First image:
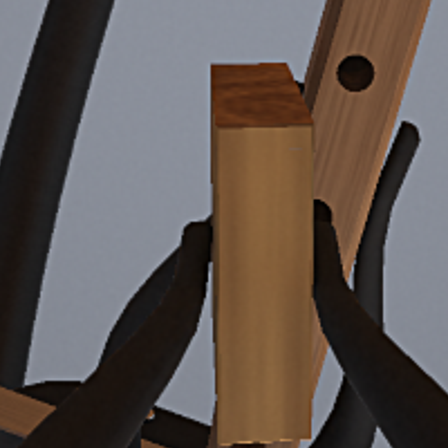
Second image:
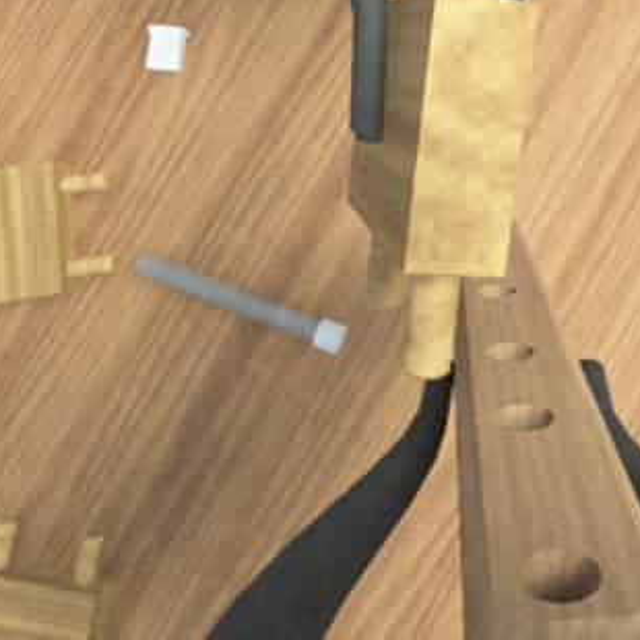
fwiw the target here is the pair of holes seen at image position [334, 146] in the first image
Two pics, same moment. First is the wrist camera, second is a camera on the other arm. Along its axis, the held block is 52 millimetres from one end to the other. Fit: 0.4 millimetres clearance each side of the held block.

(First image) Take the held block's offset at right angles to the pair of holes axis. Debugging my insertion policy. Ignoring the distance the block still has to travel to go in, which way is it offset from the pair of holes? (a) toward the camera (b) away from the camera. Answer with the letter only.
b

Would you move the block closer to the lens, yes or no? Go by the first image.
Yes

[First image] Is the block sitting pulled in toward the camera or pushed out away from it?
Pushed out away from the camera, 4.5 mm.

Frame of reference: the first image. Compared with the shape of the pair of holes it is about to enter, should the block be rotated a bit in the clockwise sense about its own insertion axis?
Yes

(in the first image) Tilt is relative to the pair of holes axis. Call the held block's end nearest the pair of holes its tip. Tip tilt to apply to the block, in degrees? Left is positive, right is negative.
-7.8°

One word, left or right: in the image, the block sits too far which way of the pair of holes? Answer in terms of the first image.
left
